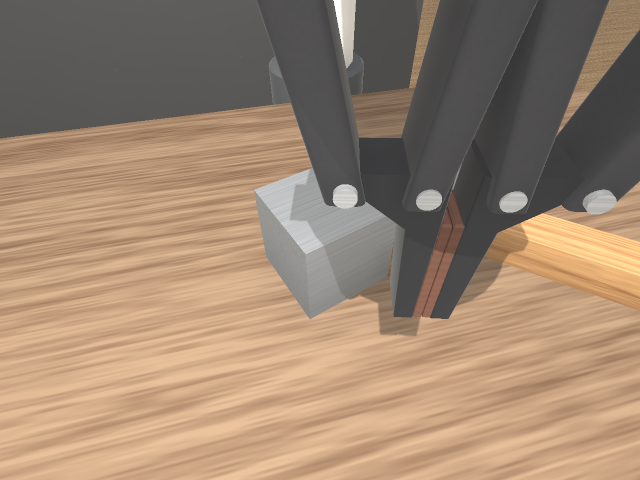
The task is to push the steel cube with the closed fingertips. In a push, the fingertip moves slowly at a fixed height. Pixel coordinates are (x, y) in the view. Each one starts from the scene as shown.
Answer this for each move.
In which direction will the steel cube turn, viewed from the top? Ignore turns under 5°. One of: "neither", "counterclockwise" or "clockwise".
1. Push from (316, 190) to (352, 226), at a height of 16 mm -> clockwise
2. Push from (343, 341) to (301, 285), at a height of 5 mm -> clockwise
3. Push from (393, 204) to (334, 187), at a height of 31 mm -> counterclockwise
